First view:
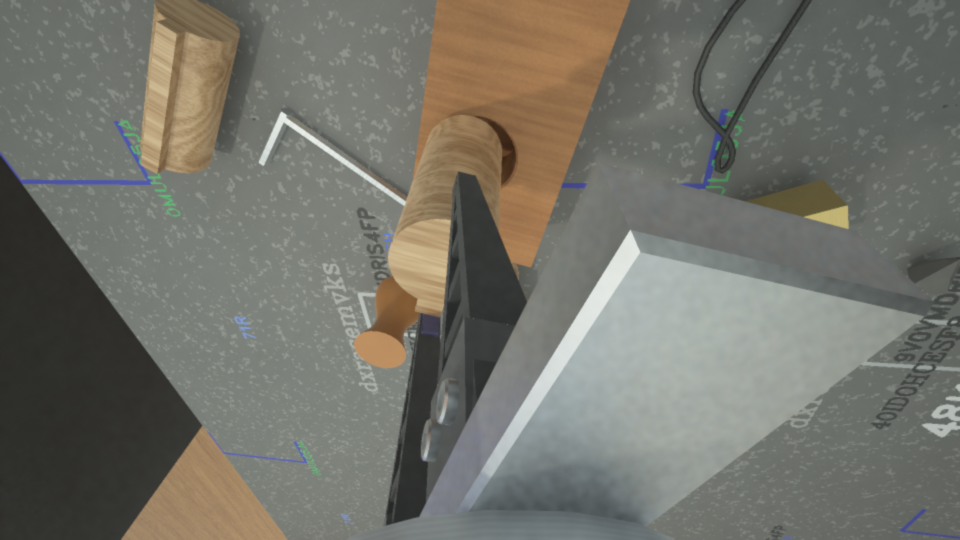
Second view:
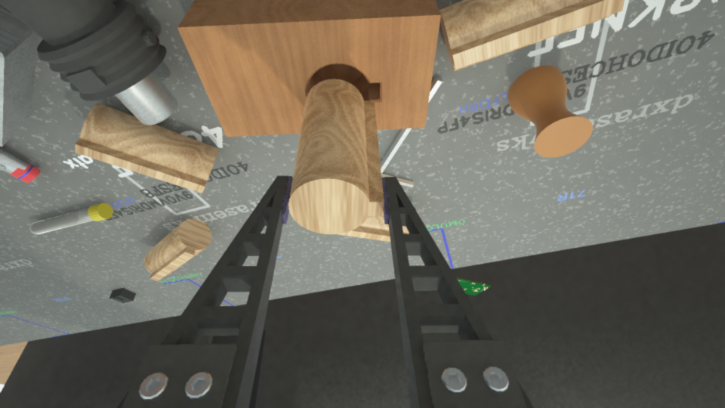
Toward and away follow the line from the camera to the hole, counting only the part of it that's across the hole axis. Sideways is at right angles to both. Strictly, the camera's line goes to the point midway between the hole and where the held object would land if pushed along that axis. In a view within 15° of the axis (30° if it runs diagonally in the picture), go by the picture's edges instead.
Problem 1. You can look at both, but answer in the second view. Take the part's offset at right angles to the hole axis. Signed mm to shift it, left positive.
-1.6 mm
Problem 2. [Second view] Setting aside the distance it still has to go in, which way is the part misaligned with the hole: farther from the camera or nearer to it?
Farther
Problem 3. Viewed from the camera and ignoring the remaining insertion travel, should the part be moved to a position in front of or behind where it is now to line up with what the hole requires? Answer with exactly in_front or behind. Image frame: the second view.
in_front
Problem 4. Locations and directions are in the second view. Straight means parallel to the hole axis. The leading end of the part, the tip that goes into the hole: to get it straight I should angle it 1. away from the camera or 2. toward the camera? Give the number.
2
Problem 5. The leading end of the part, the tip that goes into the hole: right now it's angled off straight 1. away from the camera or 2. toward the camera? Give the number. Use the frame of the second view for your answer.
1
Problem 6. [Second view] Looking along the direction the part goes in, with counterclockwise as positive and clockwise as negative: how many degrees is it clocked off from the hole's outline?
-4.3°
